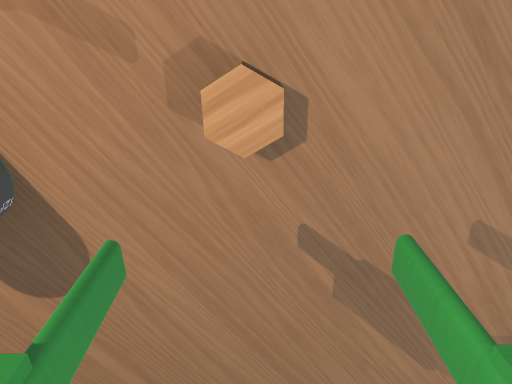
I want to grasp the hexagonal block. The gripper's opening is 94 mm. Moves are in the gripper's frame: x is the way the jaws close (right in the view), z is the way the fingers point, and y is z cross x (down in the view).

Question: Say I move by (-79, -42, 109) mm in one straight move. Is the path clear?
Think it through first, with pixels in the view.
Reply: Path of the gripper's tip: (258, 255) to (119, 93)
Height above the table: 131 mm to 23 mm
After 133 mm, a finger hits the hexagonal block at (212, 109).
Answer: No.
